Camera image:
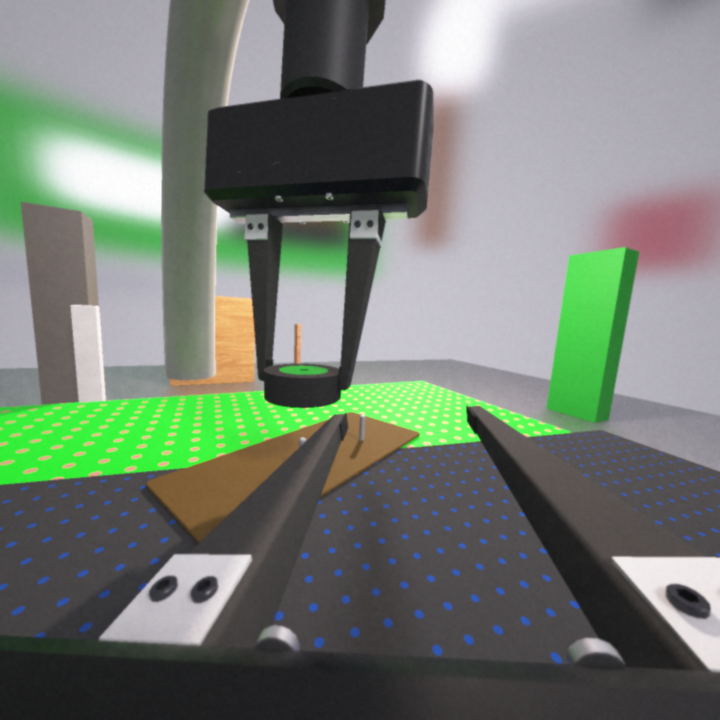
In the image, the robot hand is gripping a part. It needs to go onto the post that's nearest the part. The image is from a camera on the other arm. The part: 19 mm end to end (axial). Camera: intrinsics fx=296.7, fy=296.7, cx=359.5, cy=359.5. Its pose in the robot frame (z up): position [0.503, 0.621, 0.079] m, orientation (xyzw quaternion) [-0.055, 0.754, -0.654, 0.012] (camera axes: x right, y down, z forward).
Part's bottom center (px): (303, 396)
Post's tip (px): (302, 438)
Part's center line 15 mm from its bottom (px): (303, 376)
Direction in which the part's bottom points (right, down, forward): [-0.05, 0.99, 0.14]
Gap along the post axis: 28 mm
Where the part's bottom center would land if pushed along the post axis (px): (302, 435)
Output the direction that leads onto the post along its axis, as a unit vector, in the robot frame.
[0.00, 0.00, -1.00]
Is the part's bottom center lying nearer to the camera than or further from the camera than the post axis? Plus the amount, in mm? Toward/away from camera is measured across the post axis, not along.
Further, 6 mm
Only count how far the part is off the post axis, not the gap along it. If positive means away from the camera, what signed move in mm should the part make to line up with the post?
-6 mm
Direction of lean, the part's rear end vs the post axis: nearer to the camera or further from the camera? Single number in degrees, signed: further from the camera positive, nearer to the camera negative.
0.0
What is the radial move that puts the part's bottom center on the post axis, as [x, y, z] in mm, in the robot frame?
[-1.8, 5.5, 0.0]
